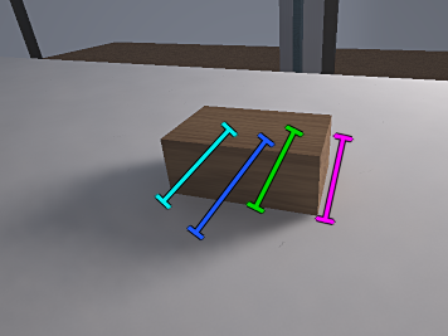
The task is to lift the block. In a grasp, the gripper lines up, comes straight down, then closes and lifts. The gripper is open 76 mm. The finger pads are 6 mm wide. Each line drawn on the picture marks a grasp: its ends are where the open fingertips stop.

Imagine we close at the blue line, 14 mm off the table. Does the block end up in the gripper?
No
